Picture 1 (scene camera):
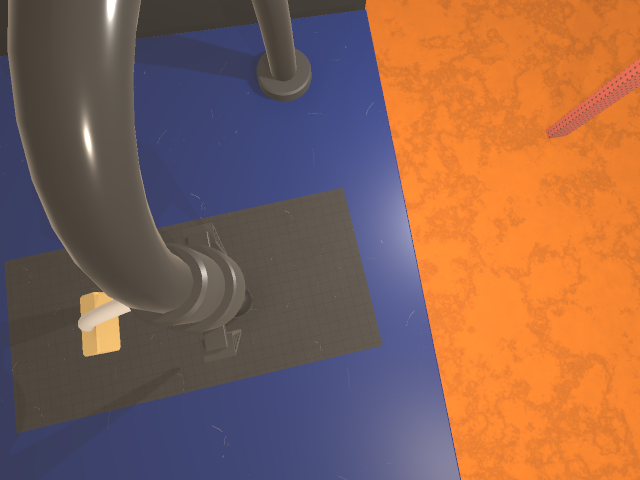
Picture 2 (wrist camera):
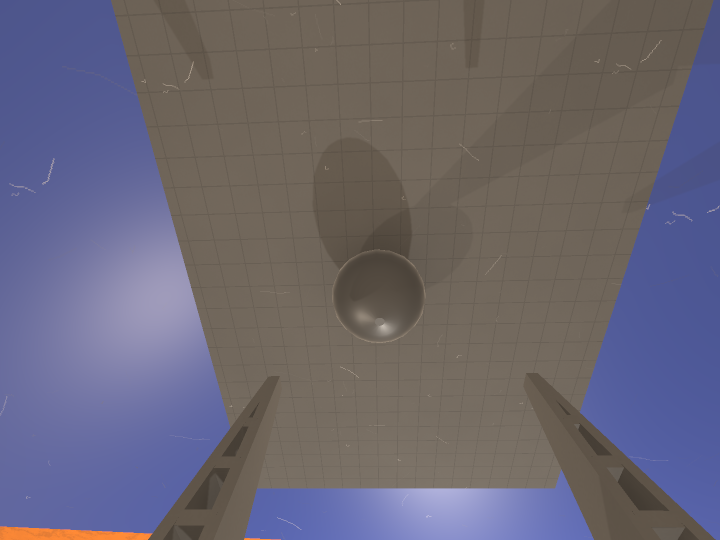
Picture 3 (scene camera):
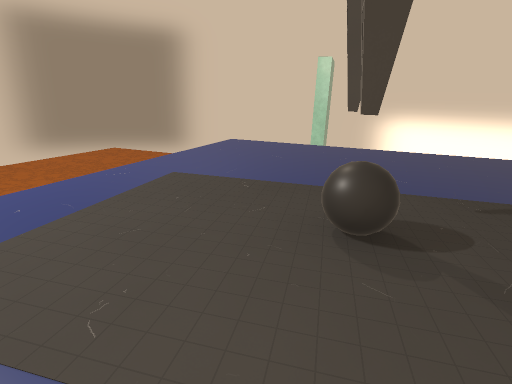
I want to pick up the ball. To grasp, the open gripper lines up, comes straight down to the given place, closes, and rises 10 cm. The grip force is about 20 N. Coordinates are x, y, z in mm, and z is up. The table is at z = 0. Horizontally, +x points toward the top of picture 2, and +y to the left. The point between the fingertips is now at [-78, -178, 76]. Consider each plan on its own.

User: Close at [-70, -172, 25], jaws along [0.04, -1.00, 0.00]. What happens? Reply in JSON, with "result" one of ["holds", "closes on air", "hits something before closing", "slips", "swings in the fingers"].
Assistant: {"result": "holds"}

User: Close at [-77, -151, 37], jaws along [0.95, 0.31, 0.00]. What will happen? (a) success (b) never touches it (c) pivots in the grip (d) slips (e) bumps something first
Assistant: d

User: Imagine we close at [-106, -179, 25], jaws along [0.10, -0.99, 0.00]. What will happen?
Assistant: The fingers miss it, and close on air.

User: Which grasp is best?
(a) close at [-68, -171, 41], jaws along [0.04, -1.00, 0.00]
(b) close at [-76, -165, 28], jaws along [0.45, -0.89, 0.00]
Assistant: (b)

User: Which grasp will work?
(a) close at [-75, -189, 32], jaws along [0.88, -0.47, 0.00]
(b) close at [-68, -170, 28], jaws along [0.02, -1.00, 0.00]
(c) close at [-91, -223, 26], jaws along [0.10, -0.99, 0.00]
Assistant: (b)
